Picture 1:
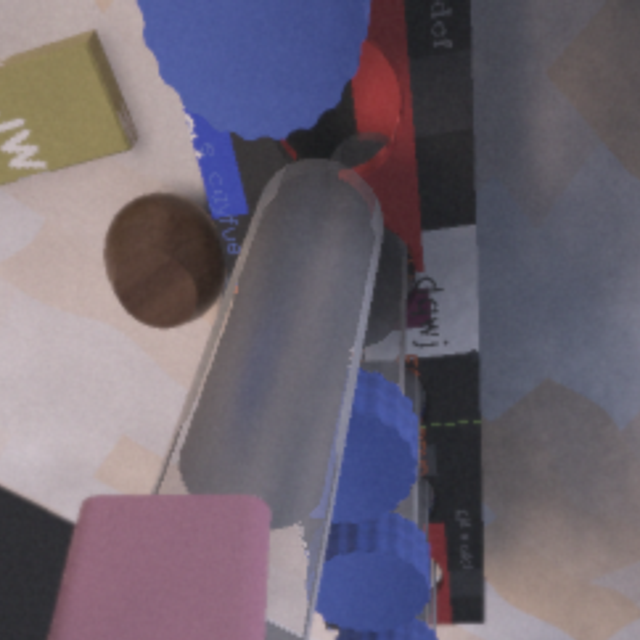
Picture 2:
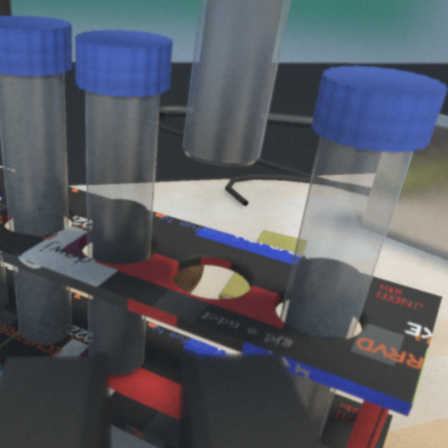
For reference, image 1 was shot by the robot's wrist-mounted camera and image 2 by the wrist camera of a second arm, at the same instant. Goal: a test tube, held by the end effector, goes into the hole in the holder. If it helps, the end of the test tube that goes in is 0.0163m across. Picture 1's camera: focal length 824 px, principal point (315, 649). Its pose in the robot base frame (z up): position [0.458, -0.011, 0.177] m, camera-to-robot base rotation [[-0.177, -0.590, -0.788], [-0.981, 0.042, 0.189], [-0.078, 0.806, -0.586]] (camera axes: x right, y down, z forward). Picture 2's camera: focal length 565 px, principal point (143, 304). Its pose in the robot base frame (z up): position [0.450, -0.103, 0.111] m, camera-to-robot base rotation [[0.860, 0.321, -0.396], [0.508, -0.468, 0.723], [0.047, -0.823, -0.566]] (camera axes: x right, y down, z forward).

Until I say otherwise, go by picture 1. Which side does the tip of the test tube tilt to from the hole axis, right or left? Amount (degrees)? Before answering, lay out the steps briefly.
Tip at (320, 222)
30 mm back along its center line: (282, 362)
If it were straight, that would be at (299, 363)
The difference has a component of 17.2 px left
At about 9.38 px/mm, that's 17.2 / 9.38 = 1.8 mm
Its tail end leans asin(1.8 / 30) = 3° that way, so its tip points right
=> Right, 3°
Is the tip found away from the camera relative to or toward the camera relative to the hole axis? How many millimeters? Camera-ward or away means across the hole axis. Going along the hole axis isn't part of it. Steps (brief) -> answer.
Picture 1: tip at (320, 222), hole at (335, 111)
Picture 2: tip at (220, 155), hole at (211, 274)
Let g be the gap along the axis, d the offset away from picture 1's camera, and s the offset to the right in picture 1
s ≈ 0.3 mm
In picture 1 it looks 12.1 mm out along the axis: 0.36 g + 0.93 d = 12.1
In picture 2 it looks 25.2 mm out along the axis: 0.86 g + 0.33 d - 0.4 s = 25.2
Solving: g = 28.7 mm, d = 1.9 mm
=> Away, 1.9 mm
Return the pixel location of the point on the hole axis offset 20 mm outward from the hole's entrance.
(325, 174)
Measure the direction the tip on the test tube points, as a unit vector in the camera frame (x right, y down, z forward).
[0.14, -0.80, 0.58]
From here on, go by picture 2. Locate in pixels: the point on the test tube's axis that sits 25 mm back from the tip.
(241, 24)
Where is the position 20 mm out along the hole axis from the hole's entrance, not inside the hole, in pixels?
(222, 196)
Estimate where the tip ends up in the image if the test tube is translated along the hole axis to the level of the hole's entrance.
(205, 271)
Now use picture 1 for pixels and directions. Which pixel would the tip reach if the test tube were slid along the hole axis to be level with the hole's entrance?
(335, 125)
